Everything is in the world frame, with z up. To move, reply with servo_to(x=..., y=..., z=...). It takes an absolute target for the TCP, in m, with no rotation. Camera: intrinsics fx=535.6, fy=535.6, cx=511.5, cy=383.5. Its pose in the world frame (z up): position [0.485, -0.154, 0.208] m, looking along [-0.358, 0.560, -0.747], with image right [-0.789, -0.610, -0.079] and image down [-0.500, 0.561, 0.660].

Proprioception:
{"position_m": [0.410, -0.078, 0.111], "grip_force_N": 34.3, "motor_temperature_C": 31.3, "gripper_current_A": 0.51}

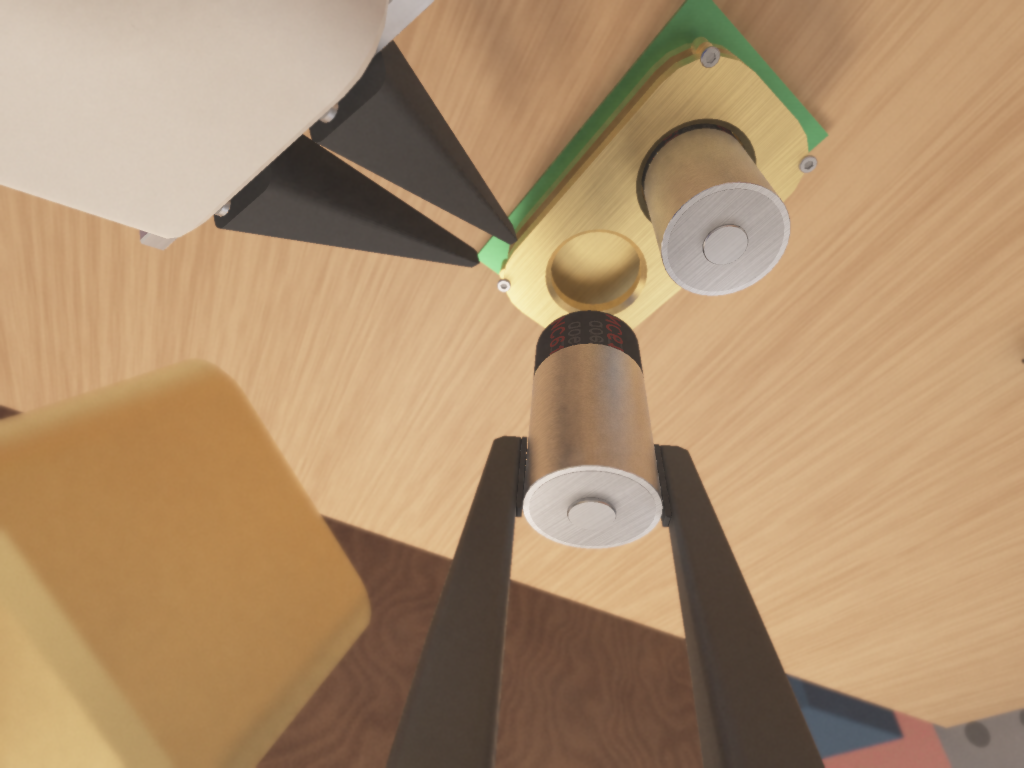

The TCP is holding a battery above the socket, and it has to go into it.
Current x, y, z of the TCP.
[0.410, -0.078, 0.111]
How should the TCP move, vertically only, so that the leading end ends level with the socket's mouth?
servo_to(x=0.410, y=-0.078, z=0.067)
